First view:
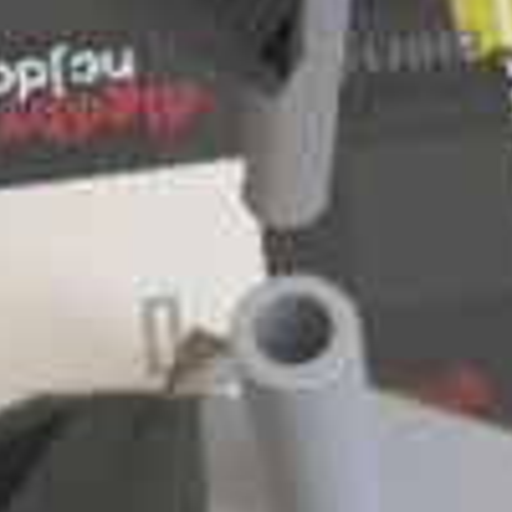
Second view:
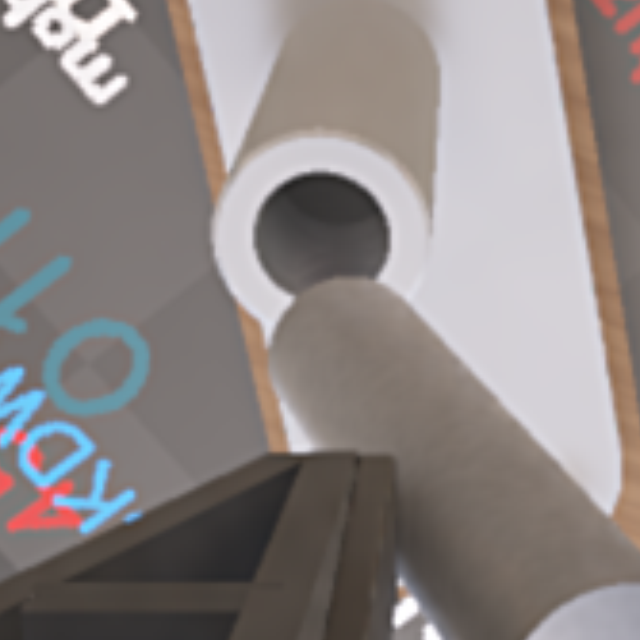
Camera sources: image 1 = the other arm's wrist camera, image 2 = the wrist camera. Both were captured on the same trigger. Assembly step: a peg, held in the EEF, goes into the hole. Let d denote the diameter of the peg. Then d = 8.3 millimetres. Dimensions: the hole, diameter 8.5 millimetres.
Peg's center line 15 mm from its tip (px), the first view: [294, 83]
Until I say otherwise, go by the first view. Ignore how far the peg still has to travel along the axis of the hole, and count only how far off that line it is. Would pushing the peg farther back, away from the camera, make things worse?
Yes
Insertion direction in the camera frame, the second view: [-0.03, -0.36, 0.93]
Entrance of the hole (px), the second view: [322, 238]
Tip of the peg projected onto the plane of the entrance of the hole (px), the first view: [303, 306]
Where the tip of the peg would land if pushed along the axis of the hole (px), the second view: [366, 229]
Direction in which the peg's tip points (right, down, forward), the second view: [-0.32, -0.34, 0.88]
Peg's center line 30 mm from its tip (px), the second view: [533, 589]
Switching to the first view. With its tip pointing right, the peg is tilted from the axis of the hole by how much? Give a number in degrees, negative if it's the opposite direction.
-11
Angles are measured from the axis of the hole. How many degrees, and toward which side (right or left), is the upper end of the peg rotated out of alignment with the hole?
11° to the right
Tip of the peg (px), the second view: [346, 353]
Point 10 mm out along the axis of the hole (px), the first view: [285, 284]
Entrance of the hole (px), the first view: [293, 329]
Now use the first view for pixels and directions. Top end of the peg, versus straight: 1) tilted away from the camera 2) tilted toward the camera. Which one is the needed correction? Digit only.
2
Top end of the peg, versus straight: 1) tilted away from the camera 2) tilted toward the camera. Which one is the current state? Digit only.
1
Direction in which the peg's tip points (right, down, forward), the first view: [-0.15, 0.66, 0.74]
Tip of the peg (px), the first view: [283, 196]
